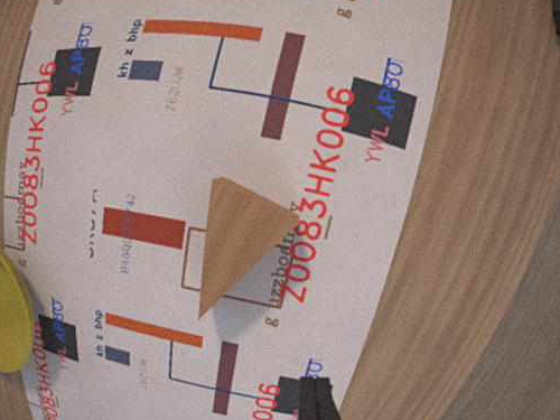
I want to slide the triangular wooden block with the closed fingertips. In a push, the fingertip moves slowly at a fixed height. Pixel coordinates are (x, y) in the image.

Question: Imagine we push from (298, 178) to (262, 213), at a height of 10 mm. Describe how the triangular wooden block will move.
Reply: It slides along with almost no turn.
